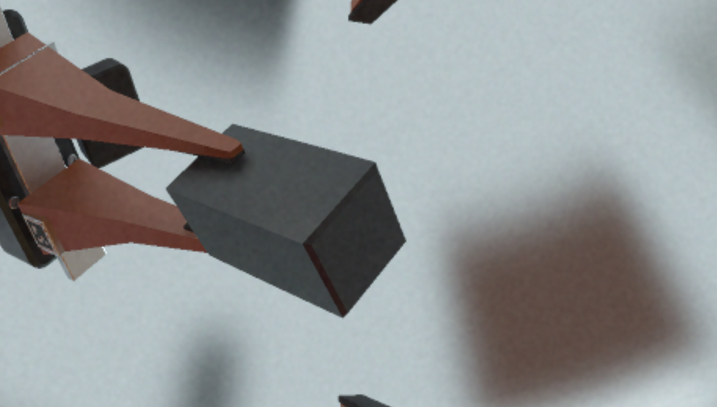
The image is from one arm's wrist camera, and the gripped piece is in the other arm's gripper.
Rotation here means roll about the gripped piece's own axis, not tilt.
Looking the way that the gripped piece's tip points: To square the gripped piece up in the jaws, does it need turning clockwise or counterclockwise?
Counterclockwise

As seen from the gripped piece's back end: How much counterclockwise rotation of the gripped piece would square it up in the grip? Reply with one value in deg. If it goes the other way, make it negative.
11

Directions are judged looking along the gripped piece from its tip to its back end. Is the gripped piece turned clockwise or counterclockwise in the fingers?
Counterclockwise

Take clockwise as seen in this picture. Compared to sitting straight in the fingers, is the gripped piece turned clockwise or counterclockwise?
Counterclockwise
